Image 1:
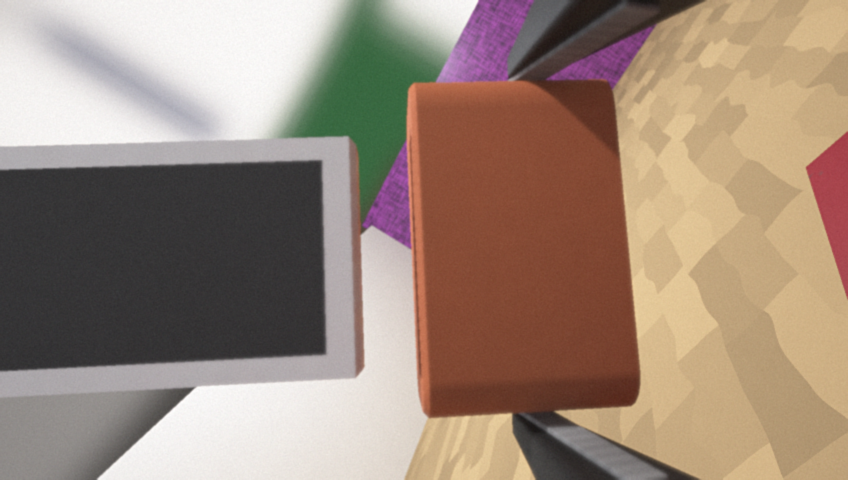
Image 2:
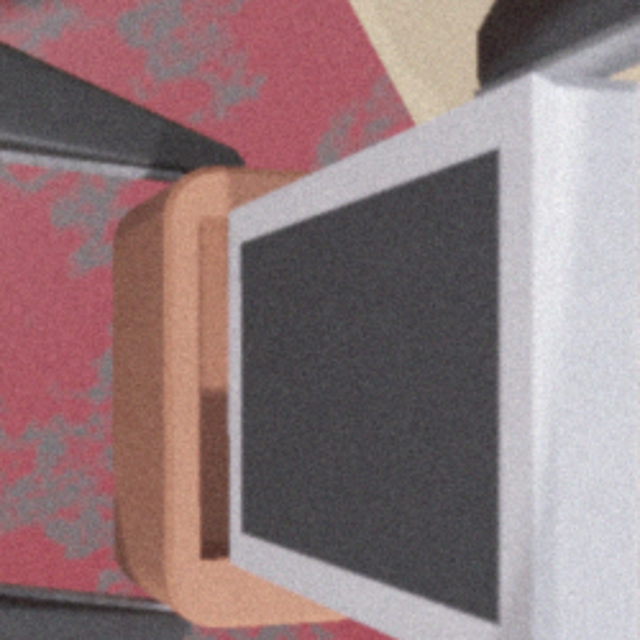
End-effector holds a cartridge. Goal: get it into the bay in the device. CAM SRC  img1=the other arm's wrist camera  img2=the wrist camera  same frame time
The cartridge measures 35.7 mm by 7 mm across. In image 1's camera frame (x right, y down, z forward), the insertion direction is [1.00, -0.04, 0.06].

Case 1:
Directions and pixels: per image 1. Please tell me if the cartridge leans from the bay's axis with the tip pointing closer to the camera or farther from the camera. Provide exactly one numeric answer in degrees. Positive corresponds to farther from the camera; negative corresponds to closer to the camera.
0.0
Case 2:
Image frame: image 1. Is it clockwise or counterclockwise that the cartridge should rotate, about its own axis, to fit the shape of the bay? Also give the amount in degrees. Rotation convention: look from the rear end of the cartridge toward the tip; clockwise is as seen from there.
0.0°
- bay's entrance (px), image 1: (415, 253)
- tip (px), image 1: (360, 256)
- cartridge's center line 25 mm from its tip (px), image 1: (193, 262)
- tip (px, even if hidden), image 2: (259, 388)
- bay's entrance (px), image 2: (236, 388)
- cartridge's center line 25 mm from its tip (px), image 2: (344, 387)
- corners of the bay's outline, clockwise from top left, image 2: (197, 215), (274, 218), (275, 557), (199, 560)
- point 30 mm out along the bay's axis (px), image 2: (331, 387)
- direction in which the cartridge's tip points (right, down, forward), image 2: [-0.31, -0.01, 0.95]
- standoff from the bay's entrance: 8.5 mm
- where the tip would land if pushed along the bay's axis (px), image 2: (236, 388)
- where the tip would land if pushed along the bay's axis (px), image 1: (415, 253)
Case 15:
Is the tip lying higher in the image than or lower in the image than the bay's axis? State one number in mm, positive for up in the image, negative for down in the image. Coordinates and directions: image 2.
0.0
